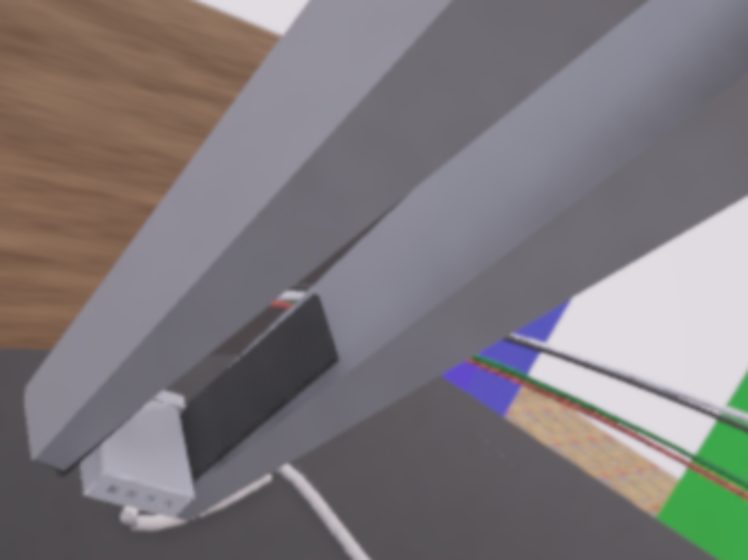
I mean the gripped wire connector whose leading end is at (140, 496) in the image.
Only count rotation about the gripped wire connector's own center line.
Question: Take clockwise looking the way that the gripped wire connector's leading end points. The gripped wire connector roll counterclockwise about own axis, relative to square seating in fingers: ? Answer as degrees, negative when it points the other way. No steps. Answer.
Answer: -9
